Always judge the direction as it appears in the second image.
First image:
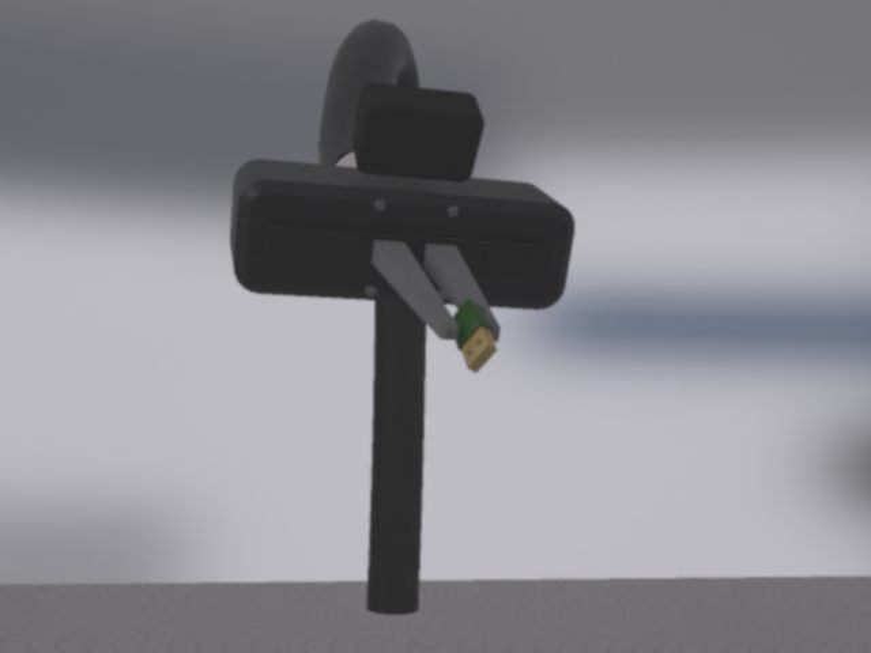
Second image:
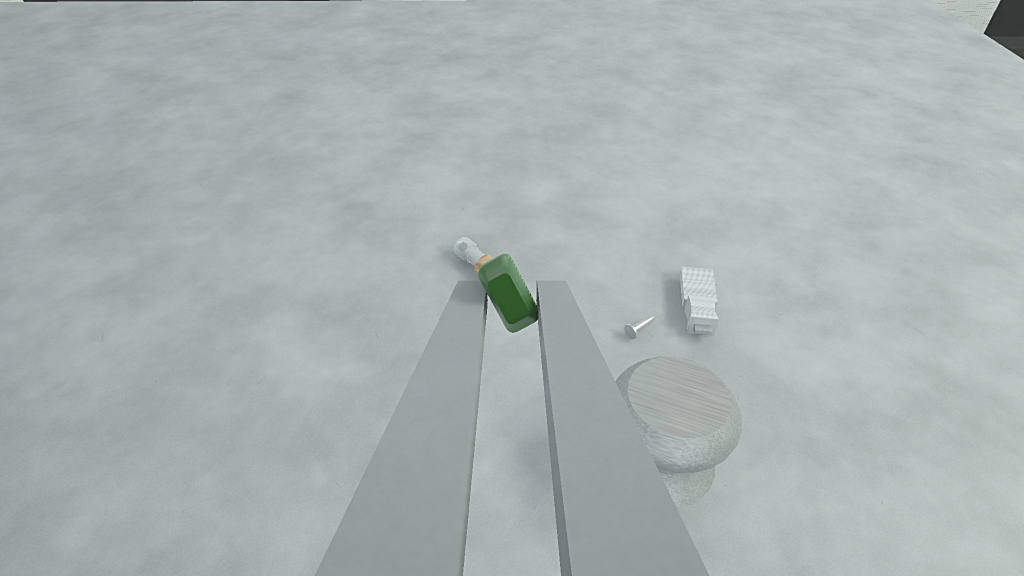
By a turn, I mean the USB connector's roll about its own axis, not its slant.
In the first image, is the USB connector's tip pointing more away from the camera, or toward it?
toward

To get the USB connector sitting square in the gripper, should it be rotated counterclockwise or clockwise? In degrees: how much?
clockwise, 28°
